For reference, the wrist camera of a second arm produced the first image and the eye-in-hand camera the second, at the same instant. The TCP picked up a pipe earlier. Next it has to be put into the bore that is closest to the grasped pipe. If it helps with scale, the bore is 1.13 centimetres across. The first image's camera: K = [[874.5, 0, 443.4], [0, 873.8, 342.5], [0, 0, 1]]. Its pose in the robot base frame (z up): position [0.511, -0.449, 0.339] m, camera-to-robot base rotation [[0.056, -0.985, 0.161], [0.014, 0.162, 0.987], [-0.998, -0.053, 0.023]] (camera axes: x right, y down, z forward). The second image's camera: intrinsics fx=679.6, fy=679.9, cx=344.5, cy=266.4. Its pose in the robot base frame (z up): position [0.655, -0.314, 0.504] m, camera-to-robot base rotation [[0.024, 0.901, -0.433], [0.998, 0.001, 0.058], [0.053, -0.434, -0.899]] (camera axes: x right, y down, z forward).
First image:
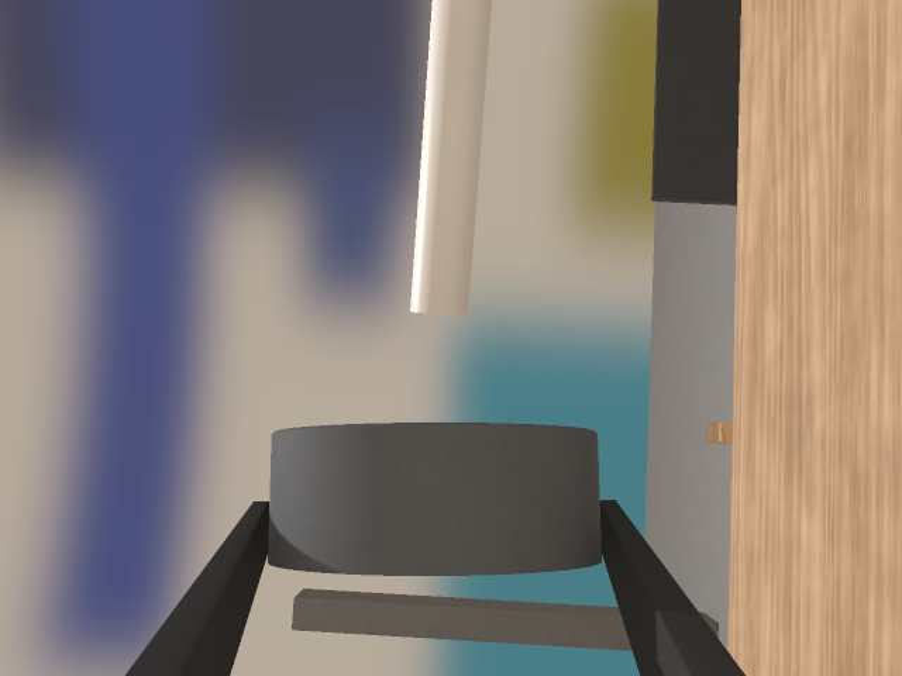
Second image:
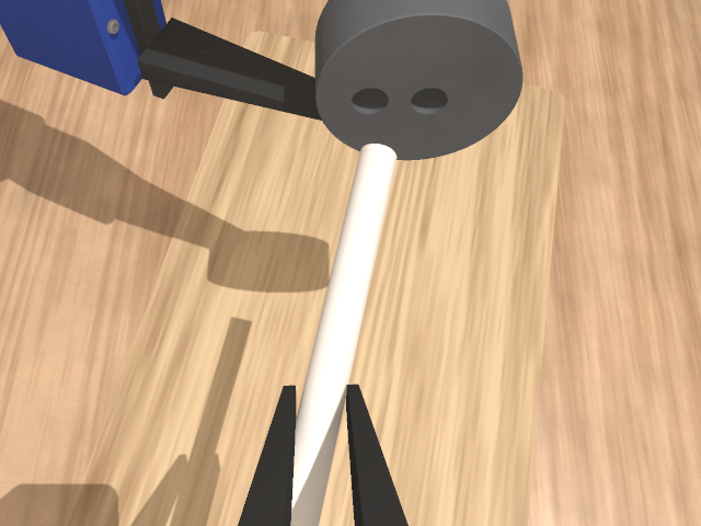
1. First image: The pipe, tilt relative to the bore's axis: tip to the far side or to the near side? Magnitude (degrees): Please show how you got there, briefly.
Tip at (439,313)
50 mm back along its center line: (459,33)
If it were straight, that would be at (438,57)
The difference has a component of 31.0 px to the near side
At about 2.69 px/mm, that's 31.0 / 2.69 = 11.5 mm
Its rear end leans asin(11.5 / 50) = 13° that way, so its tip points to the far side
Answer: far side, 13°

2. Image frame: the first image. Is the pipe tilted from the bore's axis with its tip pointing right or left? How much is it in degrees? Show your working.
Tip at (439,313)
50 mm back along its center line: (459,33)
If it were straight, that would be at (438,57)
The difference has a component of 20.6 px right
At about 5.41 px/mm, that's 20.6 / 5.41 = 3.8 mm
Its rear end leans asin(3.8 / 50) = 4° that way, so its tip points left
Answer: left, 4°

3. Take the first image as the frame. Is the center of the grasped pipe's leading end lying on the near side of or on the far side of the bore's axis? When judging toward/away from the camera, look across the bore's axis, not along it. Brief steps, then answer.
The first image: tip at (439,313), bore at (444,428)
The second image: tip at (378,154), bore at (369,101)
Let g be the gap along the axis, d the offset away from the first image's camera, and s the offset to the right in the first image
s ≈ -0.9 mm
In the first image it looks 21.0 mm out along the axis: 1.0 g - 0.06 d = 21.0
In the second image it looks 1.6 mm across the axis (right is positive): 0.99 d - 0.11 s = 1.6
Solving: g = 21.1 mm, d = 1.5 mm
Answer: far side
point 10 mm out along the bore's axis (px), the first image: (444,372)
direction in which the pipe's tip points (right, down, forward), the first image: [-0.07, 0.99, 0.07]
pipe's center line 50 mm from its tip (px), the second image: (342,314)
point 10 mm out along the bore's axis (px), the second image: (371,126)
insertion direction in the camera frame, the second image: [-0.03, -0.87, 0.49]
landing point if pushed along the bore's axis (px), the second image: (375,99)
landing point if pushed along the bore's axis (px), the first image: (439,429)

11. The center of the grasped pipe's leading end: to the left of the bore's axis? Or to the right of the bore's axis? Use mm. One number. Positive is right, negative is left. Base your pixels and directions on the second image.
1.6

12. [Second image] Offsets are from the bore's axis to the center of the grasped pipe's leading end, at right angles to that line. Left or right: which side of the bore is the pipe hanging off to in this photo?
right
